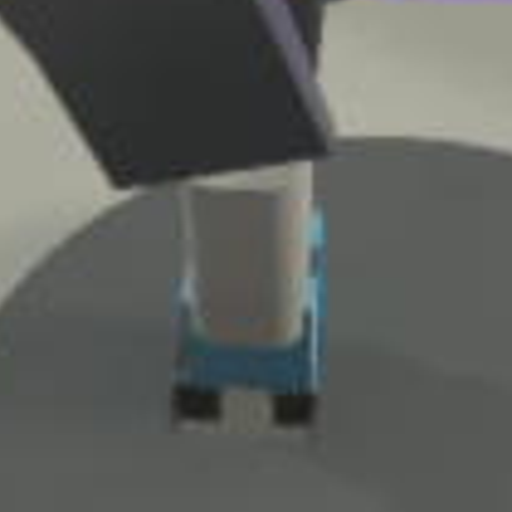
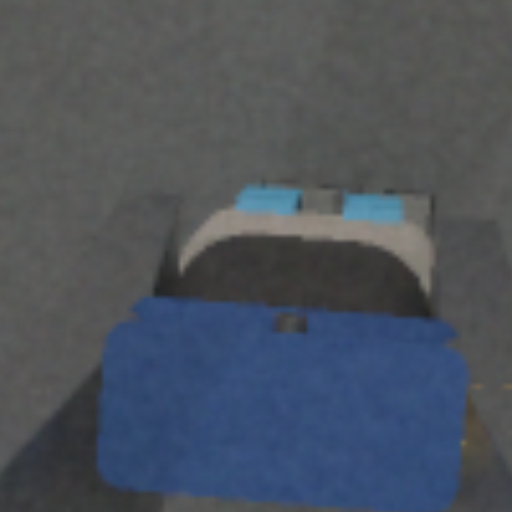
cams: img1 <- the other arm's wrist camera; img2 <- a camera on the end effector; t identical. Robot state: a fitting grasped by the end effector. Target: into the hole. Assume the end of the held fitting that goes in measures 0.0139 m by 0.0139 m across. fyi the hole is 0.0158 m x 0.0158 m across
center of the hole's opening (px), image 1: (245, 379)
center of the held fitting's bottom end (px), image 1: (256, 343)
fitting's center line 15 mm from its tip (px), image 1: (252, 255)
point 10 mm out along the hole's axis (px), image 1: (243, 324)
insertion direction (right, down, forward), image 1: [0.07, 0.63, 0.77]
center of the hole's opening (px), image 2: (341, 274)
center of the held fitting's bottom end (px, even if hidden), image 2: (318, 266)
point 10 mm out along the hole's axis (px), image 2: (339, 288)
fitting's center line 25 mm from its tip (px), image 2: (309, 302)
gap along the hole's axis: 4.1 mm
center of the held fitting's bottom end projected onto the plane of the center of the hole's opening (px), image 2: (319, 261)
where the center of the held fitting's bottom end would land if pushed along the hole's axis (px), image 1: (257, 365)

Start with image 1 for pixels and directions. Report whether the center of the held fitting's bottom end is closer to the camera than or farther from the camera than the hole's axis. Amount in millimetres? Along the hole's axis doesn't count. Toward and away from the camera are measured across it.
2.0 mm farther

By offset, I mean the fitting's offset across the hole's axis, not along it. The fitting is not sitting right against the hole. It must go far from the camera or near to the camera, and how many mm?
Near to the camera, by 2.0 mm.

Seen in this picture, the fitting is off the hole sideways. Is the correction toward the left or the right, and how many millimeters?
Toward the left, 1.4 mm

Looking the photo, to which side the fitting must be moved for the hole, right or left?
Left
